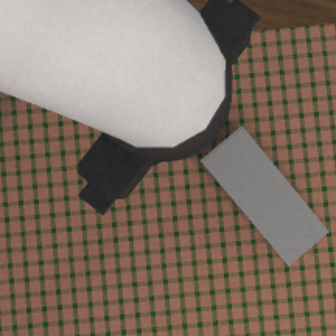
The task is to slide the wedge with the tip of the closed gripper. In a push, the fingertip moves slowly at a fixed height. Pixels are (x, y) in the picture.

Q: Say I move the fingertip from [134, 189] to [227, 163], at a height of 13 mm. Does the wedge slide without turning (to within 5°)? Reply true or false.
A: false
